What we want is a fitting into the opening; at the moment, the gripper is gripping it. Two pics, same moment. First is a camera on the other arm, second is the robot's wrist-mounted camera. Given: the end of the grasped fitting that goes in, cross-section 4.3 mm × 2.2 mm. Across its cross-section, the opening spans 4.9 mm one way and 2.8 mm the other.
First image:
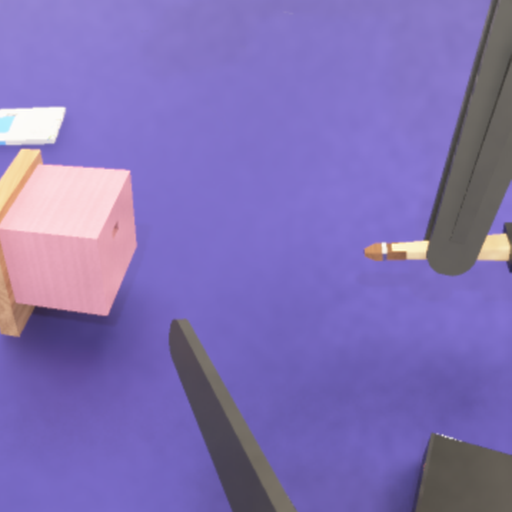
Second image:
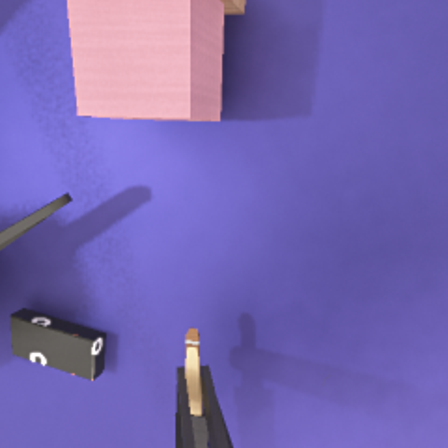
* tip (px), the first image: (364, 252)
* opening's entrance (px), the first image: (115, 230)
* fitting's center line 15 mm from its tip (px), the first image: (434, 249)
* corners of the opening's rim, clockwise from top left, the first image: (117, 219), (118, 228), (113, 240), (112, 231)
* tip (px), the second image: (192, 328)
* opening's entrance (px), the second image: (139, 118)
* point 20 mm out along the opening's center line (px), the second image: (142, 202)
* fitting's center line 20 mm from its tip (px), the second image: (193, 386)
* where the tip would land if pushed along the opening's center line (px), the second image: (194, 120)
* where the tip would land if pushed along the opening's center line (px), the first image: (130, 229)
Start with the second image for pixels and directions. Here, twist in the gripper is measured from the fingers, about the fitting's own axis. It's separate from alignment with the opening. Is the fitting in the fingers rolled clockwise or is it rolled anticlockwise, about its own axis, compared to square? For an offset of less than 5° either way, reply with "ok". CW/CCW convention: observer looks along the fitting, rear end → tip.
anticlockwise
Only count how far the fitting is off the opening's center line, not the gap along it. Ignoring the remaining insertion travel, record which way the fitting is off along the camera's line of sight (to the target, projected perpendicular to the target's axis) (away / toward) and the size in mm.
Away, 3.6 mm
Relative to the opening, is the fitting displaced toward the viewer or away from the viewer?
Away from the viewer
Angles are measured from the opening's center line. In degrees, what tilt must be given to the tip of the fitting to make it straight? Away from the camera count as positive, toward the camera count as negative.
-8.6°
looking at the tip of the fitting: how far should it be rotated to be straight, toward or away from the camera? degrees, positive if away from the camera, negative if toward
-8.6°
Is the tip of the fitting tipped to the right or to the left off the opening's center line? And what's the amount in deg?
0.7° left
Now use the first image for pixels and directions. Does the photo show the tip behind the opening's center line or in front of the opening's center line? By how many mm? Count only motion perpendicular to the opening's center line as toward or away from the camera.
14.3 mm behind
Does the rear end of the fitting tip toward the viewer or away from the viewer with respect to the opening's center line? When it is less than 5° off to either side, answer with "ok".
ok
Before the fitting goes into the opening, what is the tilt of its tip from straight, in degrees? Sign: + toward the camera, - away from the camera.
-1.8°
